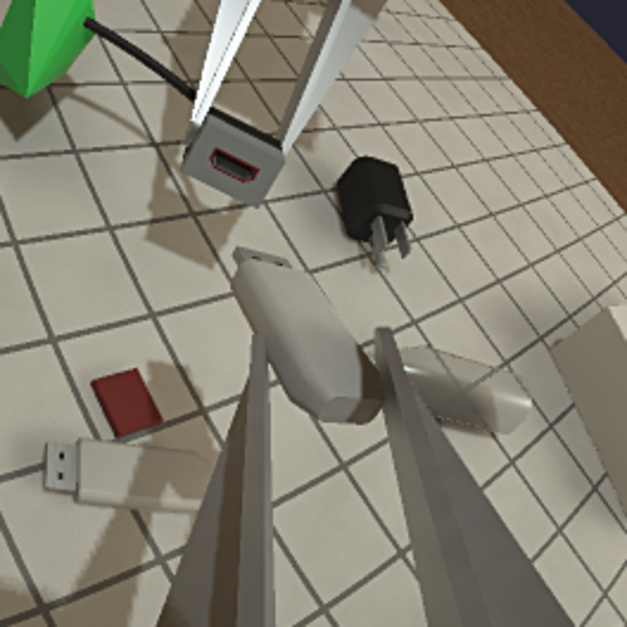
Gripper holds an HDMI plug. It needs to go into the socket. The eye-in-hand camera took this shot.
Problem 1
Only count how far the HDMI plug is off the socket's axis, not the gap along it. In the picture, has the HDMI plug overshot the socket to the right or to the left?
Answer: It has overshot to the right.

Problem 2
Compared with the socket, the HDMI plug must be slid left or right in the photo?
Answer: Left

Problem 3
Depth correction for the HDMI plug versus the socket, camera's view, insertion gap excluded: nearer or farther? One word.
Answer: nearer

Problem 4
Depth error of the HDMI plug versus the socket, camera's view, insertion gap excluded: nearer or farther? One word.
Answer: farther

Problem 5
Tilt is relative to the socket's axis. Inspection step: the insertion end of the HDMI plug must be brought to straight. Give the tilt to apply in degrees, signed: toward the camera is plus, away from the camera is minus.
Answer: -8.9°

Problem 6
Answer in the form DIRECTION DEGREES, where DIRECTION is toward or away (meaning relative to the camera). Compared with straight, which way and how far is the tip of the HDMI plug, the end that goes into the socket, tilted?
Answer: toward 8.9

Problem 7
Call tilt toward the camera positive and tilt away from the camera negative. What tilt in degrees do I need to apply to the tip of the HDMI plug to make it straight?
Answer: -8.9°

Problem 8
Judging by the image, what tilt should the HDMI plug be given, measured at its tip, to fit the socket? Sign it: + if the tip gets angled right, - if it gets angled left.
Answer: 15.3°

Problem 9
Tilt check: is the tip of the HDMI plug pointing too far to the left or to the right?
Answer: left

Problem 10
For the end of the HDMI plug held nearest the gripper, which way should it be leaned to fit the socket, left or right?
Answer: left
